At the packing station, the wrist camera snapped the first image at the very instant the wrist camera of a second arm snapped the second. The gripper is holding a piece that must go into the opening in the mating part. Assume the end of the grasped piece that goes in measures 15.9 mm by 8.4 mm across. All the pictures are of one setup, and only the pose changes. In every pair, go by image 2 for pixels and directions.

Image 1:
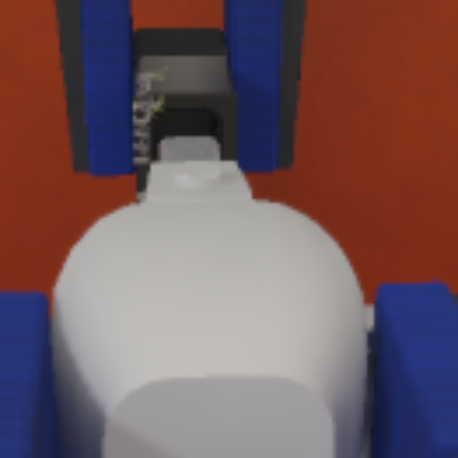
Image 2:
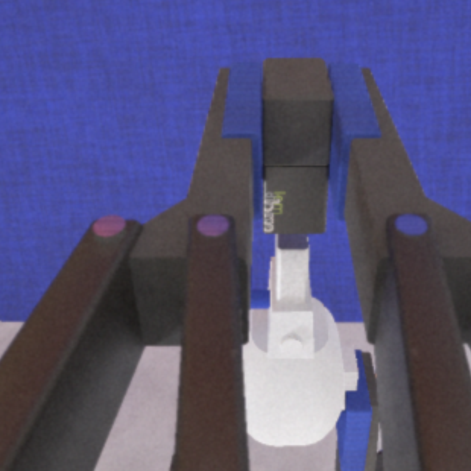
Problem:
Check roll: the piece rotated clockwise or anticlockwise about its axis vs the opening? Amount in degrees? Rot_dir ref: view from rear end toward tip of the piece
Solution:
0 deg
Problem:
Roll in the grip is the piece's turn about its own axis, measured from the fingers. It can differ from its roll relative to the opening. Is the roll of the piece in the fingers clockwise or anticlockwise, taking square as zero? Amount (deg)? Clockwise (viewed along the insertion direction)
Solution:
0 deg
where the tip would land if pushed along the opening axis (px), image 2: x=292, y=206
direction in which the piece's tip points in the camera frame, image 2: [0.01, -0.88, -0.47]

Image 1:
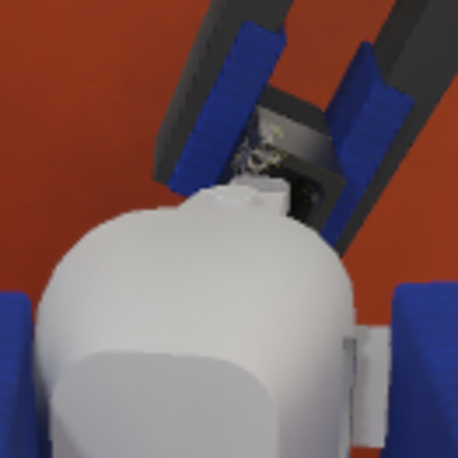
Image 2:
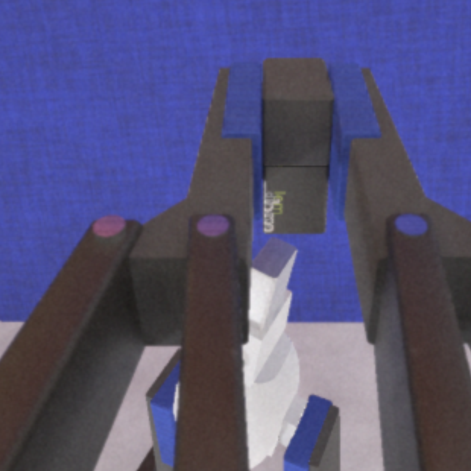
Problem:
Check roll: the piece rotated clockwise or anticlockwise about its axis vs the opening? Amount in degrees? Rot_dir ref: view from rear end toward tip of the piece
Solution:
anticlockwise, 25 deg
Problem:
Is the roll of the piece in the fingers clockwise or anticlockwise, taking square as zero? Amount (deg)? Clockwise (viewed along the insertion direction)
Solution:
clockwise, 1 deg
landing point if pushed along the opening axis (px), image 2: x=274, y=214
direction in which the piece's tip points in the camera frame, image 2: [0.21, -0.87, -0.45]

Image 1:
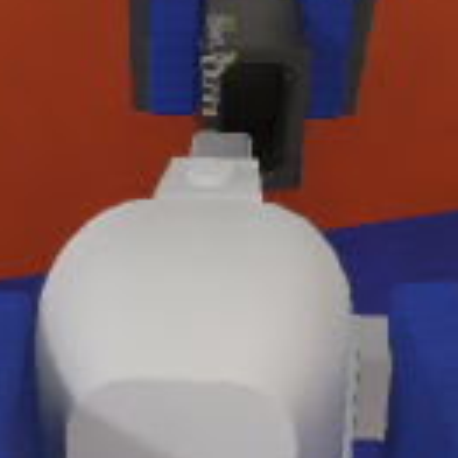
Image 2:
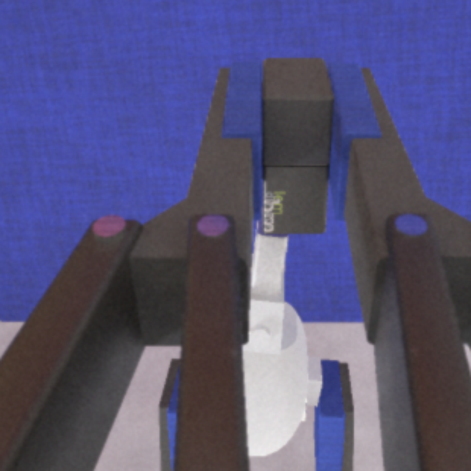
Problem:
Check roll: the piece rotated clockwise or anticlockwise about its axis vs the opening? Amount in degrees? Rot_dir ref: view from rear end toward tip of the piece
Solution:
anticlockwise, 2 deg
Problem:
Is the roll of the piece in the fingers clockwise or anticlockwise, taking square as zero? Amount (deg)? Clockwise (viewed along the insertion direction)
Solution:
0 deg
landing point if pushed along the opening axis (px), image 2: x=273, y=194
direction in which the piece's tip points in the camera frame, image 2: [0.12, -0.93, -0.35]

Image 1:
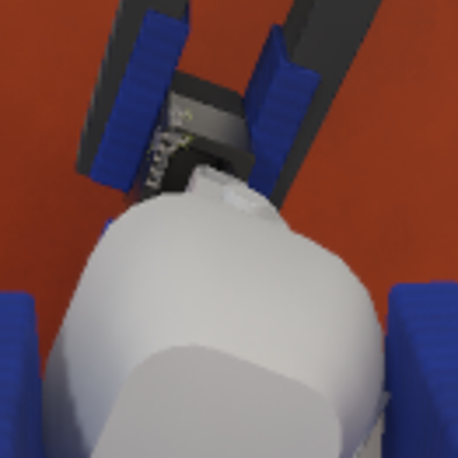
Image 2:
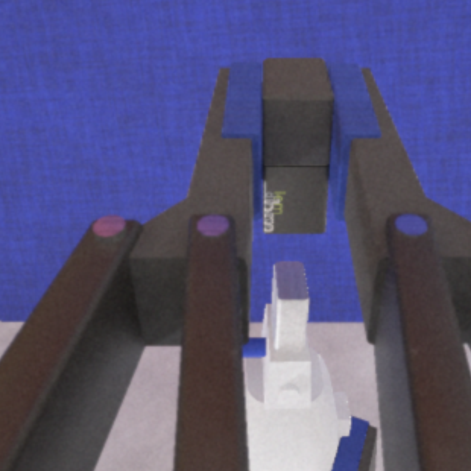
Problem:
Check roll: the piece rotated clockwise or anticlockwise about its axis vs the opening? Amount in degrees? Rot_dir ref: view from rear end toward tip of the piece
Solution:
clockwise, 3 deg
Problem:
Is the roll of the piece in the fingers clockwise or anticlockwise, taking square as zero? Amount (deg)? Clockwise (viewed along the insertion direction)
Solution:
clockwise, 24 deg
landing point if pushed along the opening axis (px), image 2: x=292, y=219
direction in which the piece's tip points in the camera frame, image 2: [0.05, -0.90, -0.43]

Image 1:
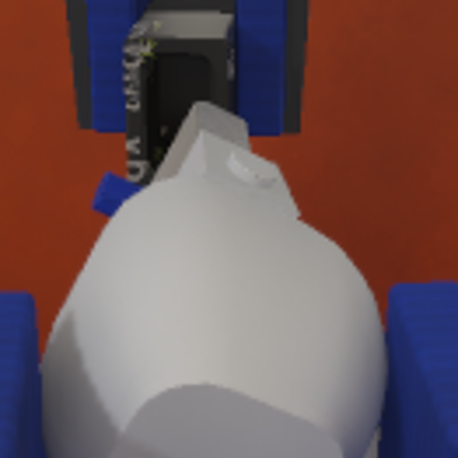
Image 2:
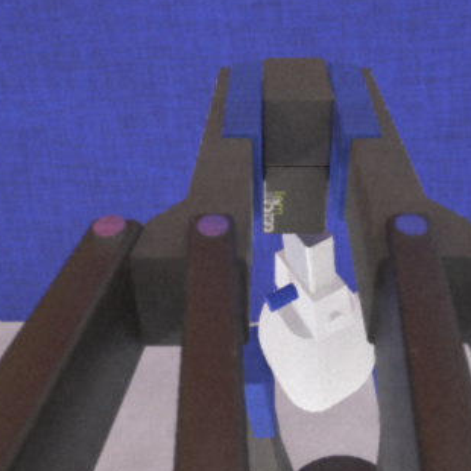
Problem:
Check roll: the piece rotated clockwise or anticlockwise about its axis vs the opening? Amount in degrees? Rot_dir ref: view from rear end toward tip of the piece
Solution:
clockwise, 28 deg
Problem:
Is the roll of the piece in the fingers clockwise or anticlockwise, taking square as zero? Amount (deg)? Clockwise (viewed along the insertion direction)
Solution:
clockwise, 27 deg
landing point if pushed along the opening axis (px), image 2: x=306, y=199
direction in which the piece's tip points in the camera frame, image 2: [-0.10, -0.80, -0.59]

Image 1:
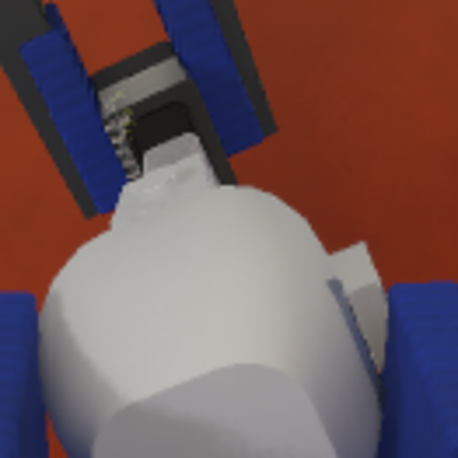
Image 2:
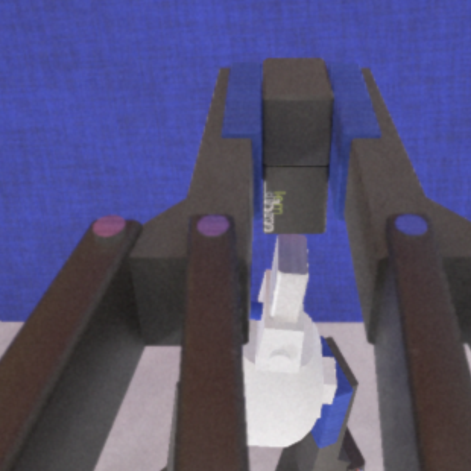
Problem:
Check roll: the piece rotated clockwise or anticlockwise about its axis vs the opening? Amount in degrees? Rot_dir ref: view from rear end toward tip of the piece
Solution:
anticlockwise, 1 deg
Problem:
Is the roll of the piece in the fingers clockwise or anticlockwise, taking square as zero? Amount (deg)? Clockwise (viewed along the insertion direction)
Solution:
anticlockwise, 23 deg
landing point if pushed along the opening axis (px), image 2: x=294, y=207
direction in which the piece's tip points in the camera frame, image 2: [0.12, -0.85, -0.52]
